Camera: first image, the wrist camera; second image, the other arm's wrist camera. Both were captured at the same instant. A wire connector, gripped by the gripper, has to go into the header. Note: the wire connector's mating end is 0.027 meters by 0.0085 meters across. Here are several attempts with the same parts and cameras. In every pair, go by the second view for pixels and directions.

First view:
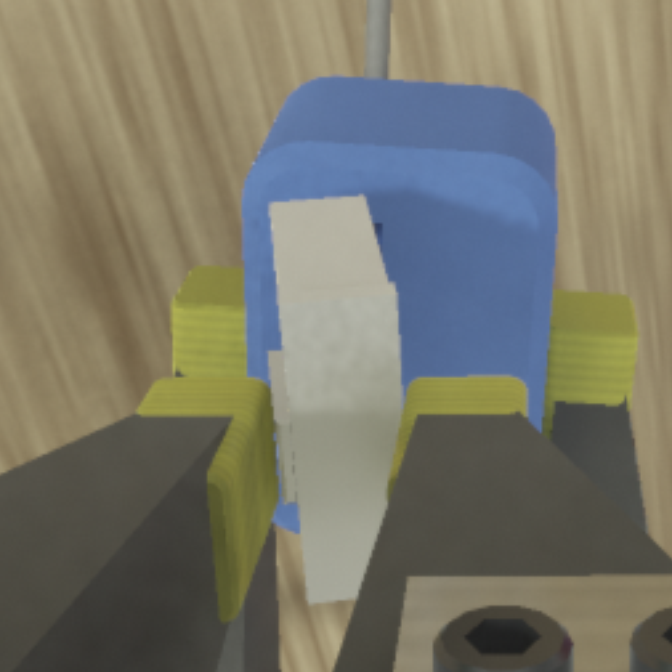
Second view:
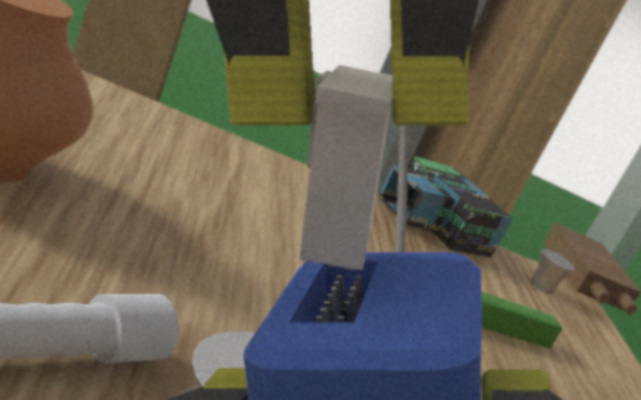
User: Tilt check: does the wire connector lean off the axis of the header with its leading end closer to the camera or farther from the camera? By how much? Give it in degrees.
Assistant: farther, 2°
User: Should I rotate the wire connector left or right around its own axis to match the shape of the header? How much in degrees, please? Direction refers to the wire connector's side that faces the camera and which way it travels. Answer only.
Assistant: left, 4°
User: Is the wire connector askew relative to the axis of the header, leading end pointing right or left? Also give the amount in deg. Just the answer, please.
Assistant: left, 12°
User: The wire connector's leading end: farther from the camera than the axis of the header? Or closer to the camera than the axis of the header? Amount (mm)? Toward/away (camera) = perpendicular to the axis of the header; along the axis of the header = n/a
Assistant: farther, 4.9 mm

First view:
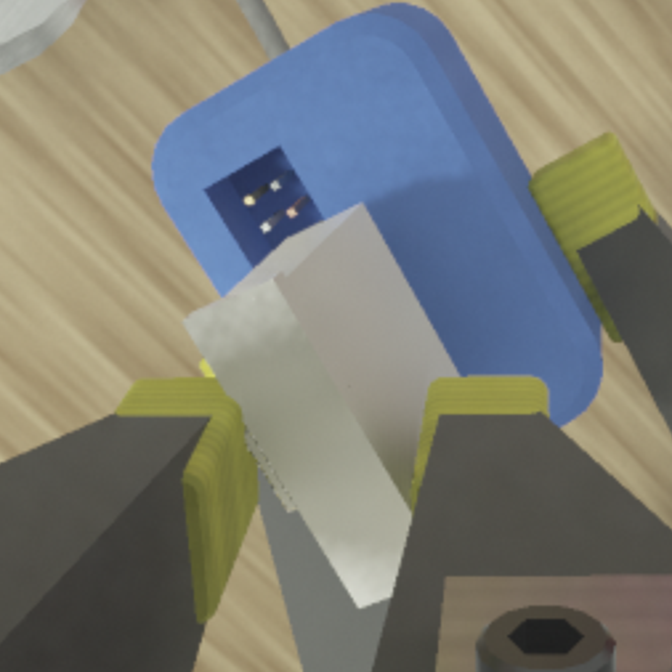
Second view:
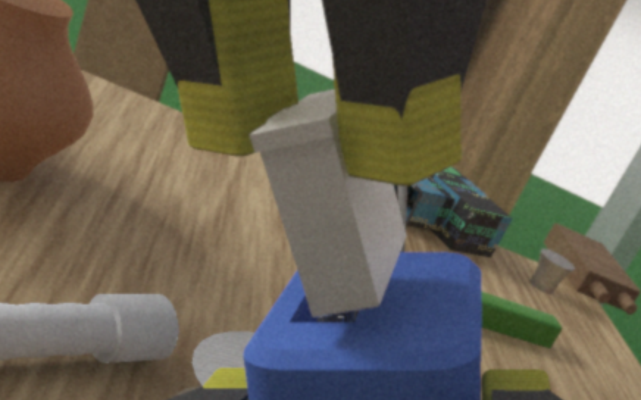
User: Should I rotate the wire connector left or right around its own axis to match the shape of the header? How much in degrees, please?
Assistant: right, 2°
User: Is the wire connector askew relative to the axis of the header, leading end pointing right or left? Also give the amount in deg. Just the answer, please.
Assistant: right, 12°
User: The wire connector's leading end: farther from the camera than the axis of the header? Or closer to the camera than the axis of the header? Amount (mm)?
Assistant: closer, 8.4 mm

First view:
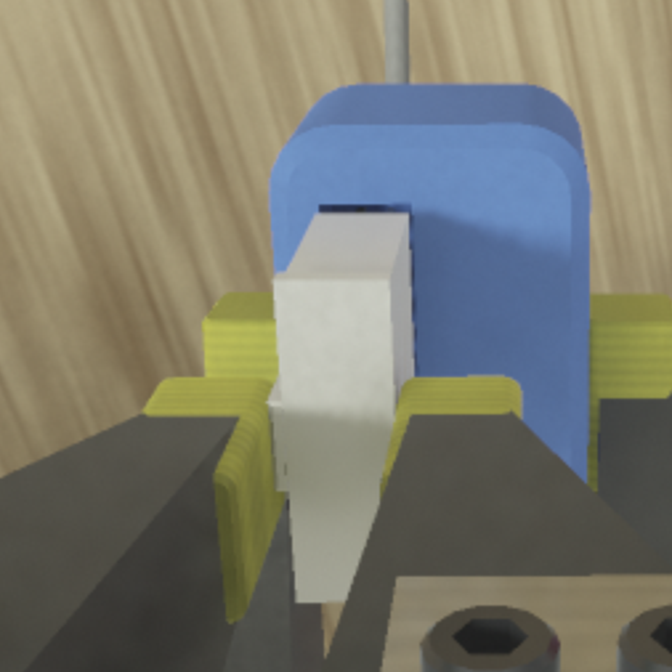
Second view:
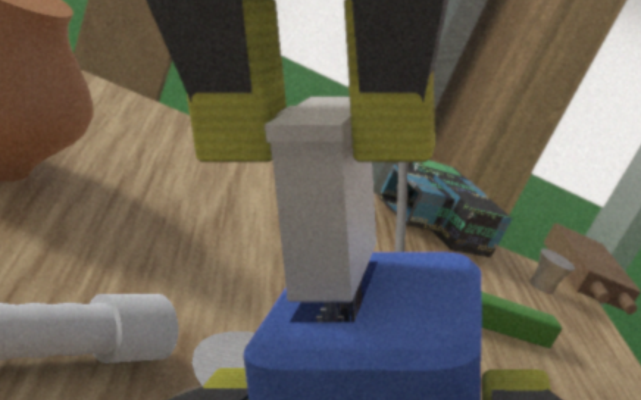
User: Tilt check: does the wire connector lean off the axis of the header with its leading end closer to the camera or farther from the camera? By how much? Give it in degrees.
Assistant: 0°
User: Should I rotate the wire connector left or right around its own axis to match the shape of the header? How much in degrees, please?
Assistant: 0°
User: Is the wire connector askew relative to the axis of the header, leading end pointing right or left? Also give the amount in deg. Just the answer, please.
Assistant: 0°
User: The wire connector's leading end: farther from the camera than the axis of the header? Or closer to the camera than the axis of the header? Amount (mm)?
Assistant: 0.0 mm

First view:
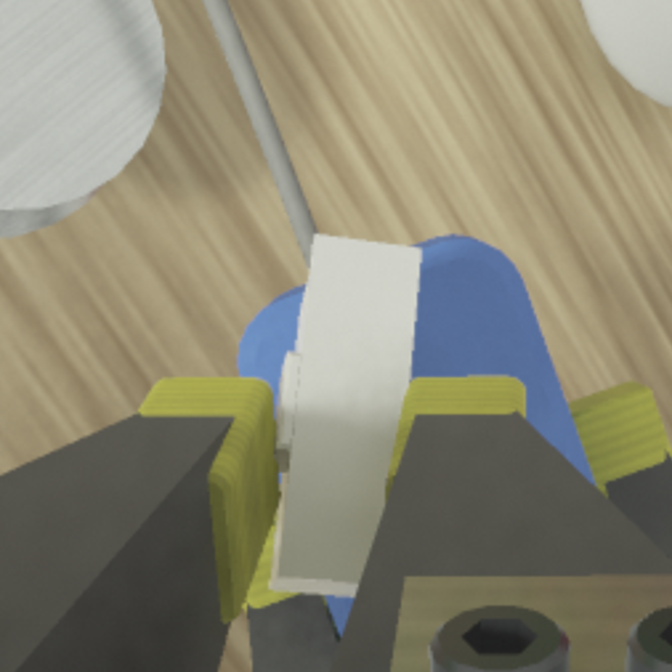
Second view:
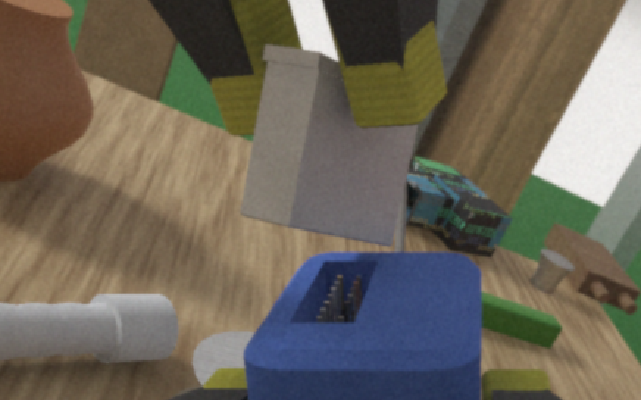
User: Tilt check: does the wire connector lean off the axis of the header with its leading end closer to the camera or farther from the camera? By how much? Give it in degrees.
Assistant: closer, 13°
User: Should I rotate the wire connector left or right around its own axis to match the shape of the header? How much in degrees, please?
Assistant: right, 27°
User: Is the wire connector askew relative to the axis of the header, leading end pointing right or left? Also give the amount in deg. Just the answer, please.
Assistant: left, 16°
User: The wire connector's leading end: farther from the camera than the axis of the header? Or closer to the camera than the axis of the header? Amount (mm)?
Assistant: farther, 6.0 mm

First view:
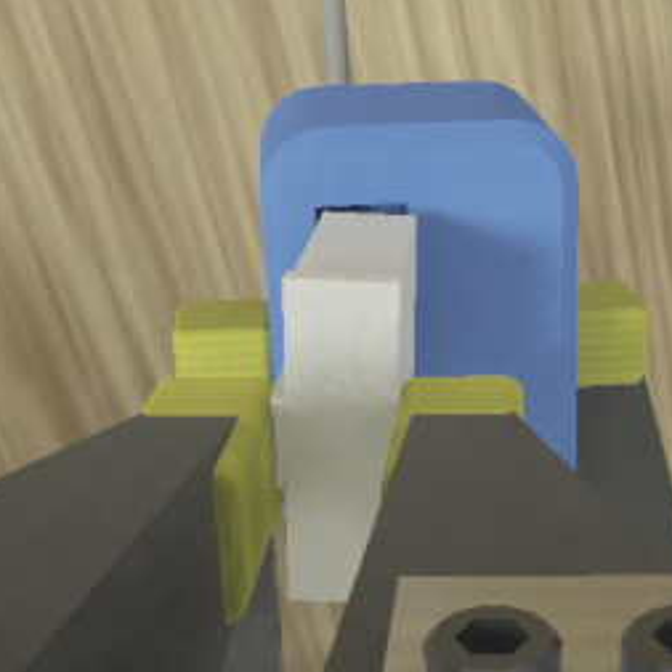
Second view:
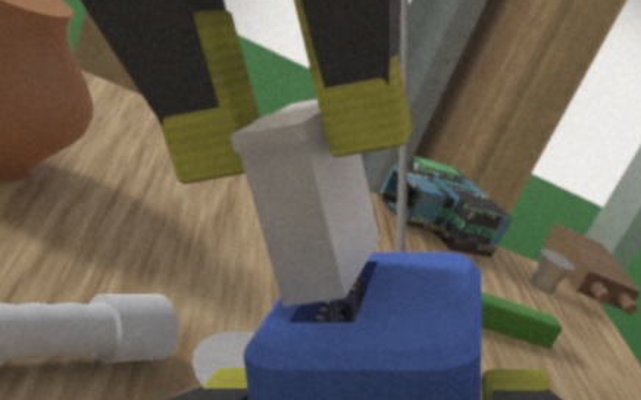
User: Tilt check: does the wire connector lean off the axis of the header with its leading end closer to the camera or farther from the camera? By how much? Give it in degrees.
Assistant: closer, 2°
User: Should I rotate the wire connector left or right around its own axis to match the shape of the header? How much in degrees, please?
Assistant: right, 3°
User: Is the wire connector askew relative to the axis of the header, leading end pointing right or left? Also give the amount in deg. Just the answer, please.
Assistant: right, 9°
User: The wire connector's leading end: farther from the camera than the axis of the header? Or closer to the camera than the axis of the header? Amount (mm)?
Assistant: 0.0 mm
